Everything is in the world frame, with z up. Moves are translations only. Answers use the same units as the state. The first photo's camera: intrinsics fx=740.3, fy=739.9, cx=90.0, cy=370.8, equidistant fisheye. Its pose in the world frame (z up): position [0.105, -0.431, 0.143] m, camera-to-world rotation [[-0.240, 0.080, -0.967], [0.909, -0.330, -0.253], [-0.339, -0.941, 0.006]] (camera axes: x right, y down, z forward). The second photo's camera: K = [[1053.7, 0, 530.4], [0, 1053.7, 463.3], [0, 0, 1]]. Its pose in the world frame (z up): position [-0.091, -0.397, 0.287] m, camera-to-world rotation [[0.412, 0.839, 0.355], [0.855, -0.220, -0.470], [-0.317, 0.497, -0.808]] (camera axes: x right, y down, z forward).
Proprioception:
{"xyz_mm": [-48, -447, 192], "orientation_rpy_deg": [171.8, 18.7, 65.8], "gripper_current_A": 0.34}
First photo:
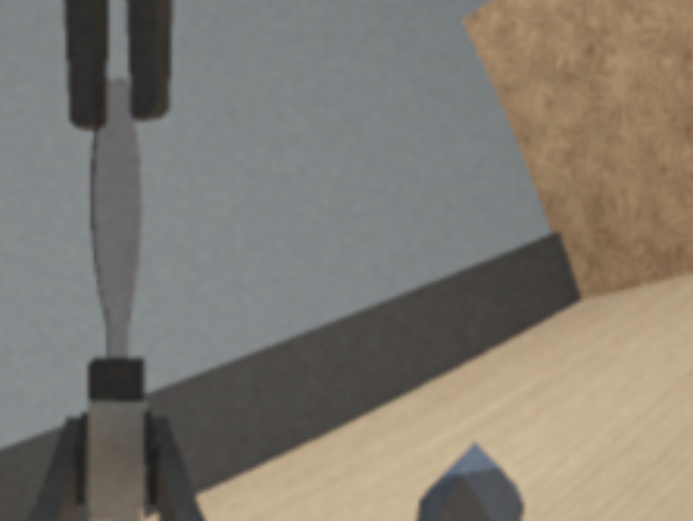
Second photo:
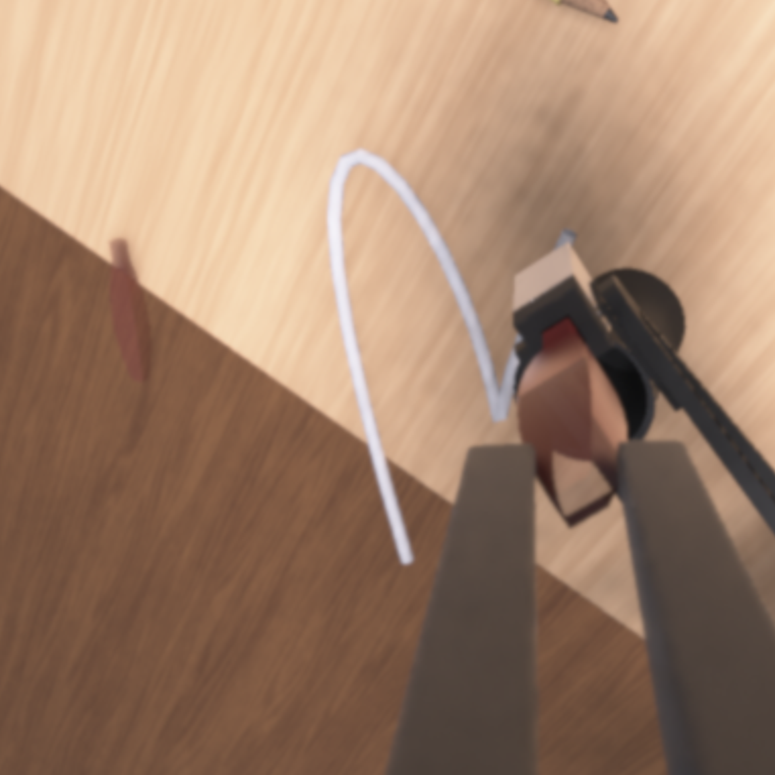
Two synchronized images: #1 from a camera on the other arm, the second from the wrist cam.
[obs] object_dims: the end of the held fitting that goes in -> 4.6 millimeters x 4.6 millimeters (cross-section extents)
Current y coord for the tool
-447 mm
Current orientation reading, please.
[171.8, 18.7, 65.8]
